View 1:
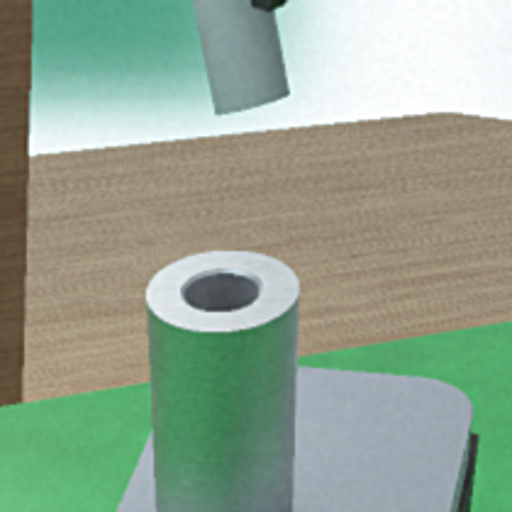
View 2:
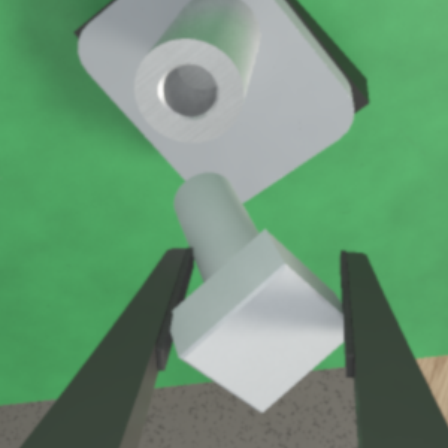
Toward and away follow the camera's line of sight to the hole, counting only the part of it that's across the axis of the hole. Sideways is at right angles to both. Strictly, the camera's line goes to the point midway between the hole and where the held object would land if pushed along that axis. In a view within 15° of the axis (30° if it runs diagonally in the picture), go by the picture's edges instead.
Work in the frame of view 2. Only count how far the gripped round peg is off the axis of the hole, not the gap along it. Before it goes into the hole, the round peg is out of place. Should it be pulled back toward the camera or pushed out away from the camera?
Pulled back

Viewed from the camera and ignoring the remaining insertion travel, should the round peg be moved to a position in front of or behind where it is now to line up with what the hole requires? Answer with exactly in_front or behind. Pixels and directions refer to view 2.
in_front

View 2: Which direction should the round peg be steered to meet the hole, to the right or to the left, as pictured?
It should be steered to the left.

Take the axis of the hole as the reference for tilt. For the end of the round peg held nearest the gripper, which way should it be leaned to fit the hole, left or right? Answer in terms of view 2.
left
